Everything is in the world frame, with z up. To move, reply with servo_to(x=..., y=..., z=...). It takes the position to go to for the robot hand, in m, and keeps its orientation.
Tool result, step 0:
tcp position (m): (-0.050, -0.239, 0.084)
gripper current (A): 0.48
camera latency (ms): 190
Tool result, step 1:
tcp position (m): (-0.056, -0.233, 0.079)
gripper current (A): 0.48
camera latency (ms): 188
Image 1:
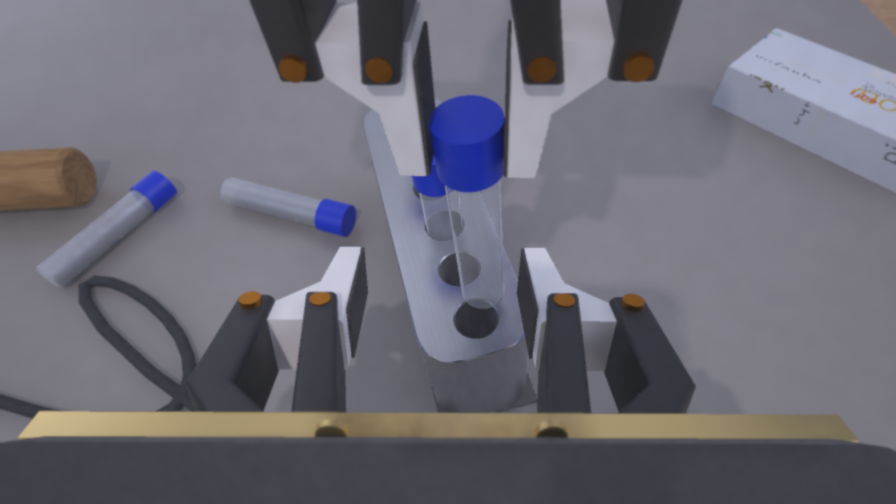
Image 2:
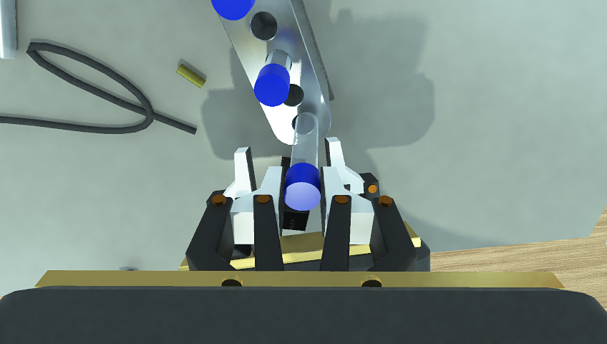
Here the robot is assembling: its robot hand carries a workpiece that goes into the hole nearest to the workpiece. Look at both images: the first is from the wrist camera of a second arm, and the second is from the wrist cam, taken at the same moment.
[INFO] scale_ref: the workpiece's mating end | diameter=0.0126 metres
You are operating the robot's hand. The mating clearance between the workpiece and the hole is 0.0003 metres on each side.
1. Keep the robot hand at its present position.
servo_to(x=-0.056, y=-0.233, z=0.079)
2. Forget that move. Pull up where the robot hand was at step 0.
(-0.050, -0.239, 0.084)
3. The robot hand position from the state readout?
(-0.056, -0.233, 0.079)
